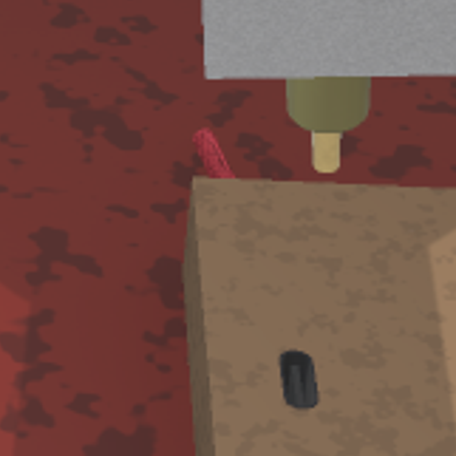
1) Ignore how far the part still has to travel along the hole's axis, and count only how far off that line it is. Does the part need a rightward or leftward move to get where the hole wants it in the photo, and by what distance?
Rightward, 0.9 mm
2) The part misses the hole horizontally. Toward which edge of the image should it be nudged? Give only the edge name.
right
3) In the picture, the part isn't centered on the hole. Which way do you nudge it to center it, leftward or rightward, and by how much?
Rightward, 0.9 mm
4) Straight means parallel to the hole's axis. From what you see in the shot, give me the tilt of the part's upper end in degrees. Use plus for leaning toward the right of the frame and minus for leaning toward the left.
-5°
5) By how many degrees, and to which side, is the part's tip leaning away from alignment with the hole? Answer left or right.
5 degrees, right
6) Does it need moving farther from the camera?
No.
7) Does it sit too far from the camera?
Yes.
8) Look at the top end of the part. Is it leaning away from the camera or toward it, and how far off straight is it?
Toward the camera, 11 degrees
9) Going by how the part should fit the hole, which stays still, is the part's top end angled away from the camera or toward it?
The top end is angled 11 degrees toward the camera.
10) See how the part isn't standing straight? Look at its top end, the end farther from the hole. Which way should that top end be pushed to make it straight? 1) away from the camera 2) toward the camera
1
